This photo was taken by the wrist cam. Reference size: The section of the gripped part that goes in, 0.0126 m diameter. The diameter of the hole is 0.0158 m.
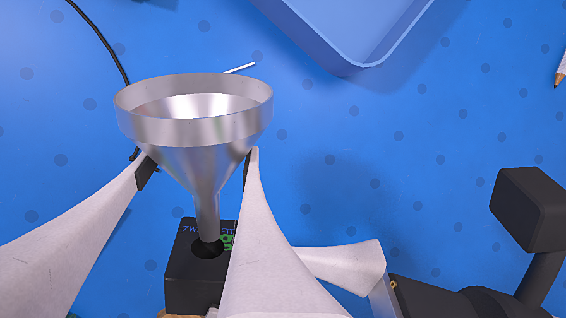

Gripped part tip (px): [210, 235]
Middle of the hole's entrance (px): [207, 246]
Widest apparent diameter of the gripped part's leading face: 21 px
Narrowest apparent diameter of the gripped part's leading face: 13 px
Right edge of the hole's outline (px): [224, 246]
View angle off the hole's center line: 46°
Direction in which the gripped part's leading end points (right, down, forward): [-0.01, 0.89, 0.46]
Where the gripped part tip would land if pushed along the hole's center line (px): [209, 237]
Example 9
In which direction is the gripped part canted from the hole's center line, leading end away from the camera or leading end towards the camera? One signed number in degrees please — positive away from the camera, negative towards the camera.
-4
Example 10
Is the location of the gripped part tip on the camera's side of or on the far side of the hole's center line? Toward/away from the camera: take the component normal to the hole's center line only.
Far side
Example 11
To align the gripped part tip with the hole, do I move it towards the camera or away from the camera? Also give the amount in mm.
Towards, 6.2 mm
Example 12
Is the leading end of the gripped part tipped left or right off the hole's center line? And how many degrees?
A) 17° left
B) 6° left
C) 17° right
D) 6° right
D
